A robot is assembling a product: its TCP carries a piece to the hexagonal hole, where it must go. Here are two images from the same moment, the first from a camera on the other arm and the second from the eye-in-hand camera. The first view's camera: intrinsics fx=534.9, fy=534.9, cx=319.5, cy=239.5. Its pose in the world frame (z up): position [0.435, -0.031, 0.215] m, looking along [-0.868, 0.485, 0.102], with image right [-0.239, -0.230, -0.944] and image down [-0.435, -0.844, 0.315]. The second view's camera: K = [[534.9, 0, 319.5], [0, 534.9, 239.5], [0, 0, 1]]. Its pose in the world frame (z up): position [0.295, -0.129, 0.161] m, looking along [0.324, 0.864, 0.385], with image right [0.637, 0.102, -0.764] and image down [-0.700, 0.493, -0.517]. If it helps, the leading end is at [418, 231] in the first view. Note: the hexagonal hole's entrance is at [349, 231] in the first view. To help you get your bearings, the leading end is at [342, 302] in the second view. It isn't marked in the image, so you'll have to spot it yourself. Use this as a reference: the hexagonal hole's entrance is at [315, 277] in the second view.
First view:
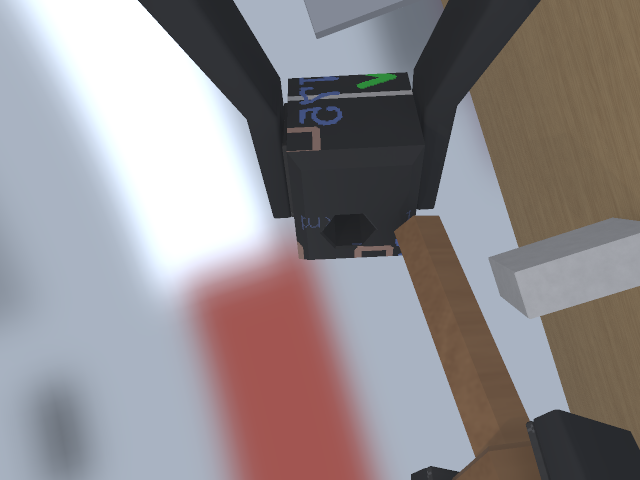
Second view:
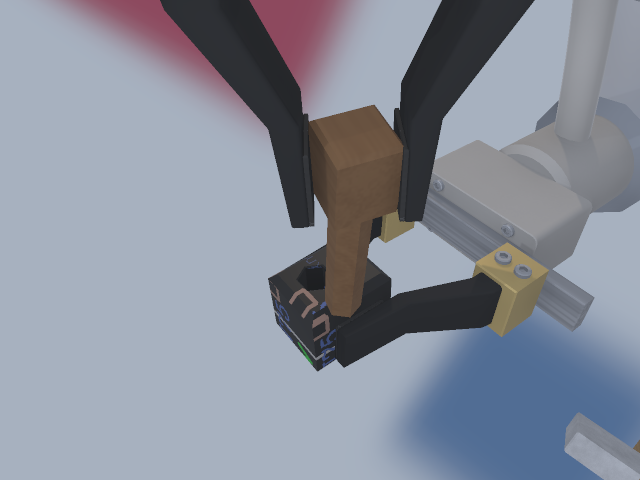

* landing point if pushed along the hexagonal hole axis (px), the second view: [342, 304]
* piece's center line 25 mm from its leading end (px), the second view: [347, 252]
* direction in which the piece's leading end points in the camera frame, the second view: [-0.01, 0.61, 0.79]
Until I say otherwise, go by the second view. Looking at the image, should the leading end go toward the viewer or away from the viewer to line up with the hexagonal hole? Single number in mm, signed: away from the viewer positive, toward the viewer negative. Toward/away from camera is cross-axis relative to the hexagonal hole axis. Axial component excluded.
11.6
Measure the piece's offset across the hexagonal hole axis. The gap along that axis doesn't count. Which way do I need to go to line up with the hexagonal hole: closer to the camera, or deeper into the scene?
Deeper into the scene.
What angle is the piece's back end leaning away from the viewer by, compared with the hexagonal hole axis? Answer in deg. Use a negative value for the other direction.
-8
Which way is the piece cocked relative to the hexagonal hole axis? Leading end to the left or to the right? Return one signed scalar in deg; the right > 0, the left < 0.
-4
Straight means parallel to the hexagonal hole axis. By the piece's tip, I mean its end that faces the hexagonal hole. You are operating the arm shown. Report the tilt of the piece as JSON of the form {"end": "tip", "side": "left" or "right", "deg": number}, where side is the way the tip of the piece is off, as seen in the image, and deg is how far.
{"end": "tip", "side": "left", "deg": 4}
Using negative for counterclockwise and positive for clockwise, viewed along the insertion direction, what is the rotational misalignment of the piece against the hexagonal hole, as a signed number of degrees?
+14°
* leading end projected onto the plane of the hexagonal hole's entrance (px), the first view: [417, 227]
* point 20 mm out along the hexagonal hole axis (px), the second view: [310, 231]
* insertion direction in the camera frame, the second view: [0.06, 0.71, 0.70]
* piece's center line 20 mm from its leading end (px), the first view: [452, 314]
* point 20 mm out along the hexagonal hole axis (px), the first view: [356, 315]
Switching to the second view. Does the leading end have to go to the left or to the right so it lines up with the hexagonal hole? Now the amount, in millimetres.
7.8 mm left
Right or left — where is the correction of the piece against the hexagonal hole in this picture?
Left
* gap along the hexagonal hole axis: 1.0 mm
